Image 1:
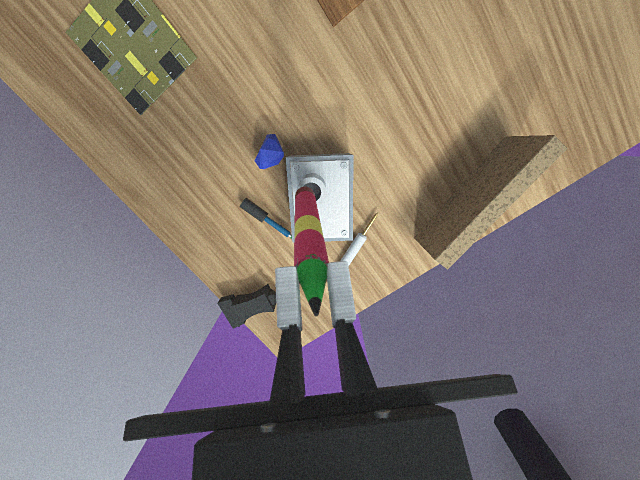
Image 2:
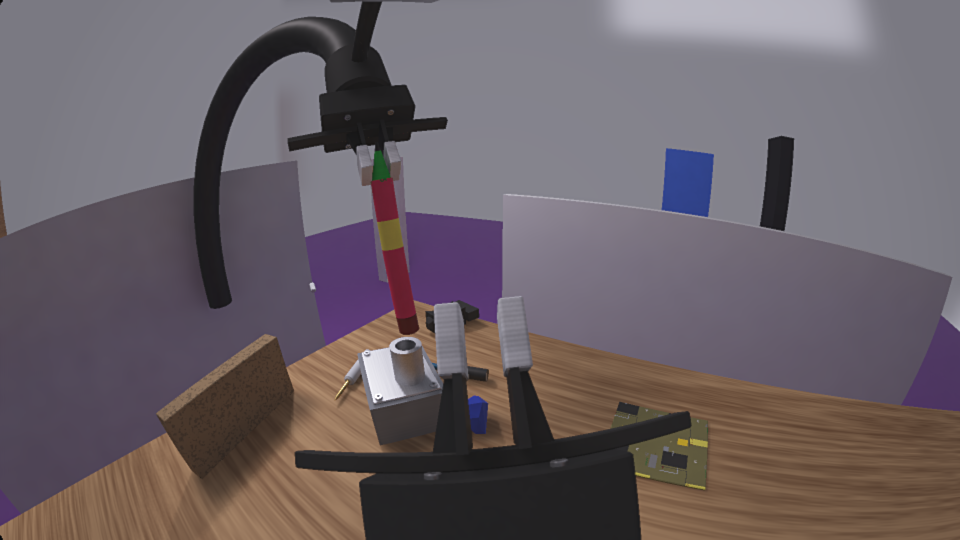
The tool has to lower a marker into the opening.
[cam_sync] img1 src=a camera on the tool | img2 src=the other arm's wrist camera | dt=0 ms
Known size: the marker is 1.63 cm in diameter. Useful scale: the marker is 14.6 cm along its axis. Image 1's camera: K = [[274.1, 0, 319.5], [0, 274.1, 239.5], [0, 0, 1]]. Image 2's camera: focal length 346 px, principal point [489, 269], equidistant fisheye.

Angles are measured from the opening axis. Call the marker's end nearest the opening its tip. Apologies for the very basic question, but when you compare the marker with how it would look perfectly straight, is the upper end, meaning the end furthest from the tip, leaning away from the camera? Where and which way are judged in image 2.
Yes
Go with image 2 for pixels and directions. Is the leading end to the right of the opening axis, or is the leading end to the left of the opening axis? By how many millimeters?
Right, 4.8 mm
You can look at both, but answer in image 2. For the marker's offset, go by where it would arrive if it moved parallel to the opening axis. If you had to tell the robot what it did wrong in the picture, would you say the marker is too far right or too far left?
I'd say it's too far right.
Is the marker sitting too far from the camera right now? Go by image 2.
Yes
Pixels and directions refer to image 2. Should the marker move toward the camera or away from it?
toward
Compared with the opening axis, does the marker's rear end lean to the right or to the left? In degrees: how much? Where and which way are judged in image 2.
Left, 5 degrees
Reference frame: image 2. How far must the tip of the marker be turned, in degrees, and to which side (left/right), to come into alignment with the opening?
5 degrees, left
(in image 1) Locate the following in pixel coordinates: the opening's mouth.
[311, 192]
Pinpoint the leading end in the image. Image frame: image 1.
[304, 195]
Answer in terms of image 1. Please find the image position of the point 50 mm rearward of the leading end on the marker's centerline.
[307, 217]
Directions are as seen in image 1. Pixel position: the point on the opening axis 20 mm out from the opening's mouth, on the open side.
[310, 196]
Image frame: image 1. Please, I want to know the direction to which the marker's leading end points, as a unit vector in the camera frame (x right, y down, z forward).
[-0.08, -0.43, 0.90]
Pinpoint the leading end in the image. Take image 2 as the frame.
[409, 331]
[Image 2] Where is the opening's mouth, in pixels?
[405, 345]
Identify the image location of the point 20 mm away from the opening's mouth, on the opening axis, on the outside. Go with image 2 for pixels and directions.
[402, 323]
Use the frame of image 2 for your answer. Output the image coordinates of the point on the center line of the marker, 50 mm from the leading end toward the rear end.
[397, 270]
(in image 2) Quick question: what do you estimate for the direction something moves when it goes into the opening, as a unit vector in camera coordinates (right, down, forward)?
[0.00, 0.94, 0.33]
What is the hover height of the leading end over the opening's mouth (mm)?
11.6 mm
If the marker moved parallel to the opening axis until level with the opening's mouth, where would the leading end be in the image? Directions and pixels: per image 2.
[411, 343]
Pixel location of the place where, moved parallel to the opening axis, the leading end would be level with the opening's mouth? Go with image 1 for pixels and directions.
[305, 193]
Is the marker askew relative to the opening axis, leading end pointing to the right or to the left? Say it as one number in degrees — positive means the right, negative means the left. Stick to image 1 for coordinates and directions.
-5
